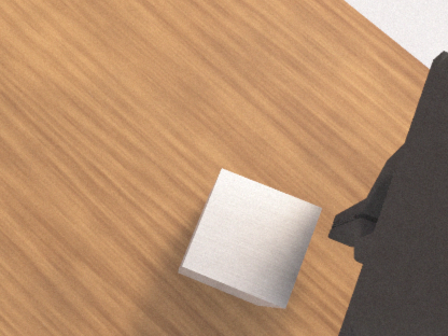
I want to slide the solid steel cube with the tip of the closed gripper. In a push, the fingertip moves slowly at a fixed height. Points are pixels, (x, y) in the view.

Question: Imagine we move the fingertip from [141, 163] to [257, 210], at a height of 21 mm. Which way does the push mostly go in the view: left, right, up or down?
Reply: right

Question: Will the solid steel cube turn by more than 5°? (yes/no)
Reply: yes
